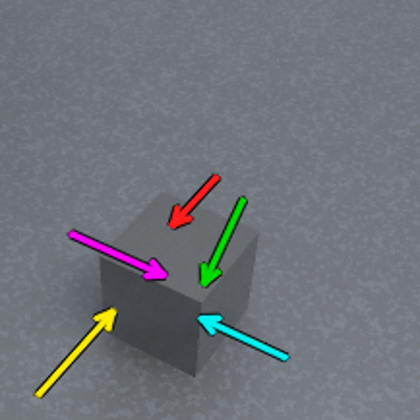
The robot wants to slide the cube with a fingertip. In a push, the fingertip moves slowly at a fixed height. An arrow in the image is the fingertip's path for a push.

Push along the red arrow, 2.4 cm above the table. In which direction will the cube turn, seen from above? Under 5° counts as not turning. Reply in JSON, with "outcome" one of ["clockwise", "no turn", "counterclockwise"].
{"outcome": "counterclockwise"}
